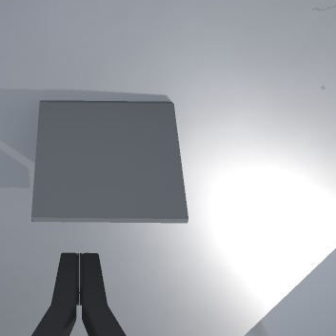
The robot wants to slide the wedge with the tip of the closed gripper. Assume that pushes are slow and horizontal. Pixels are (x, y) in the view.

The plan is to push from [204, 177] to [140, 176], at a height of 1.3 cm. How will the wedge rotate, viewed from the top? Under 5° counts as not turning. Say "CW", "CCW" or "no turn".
CW
